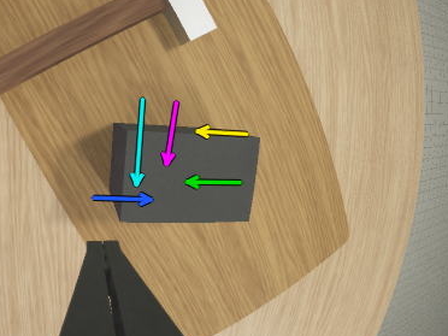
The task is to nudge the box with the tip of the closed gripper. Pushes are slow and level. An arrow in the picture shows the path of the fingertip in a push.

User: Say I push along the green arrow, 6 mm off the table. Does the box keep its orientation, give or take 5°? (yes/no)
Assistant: no
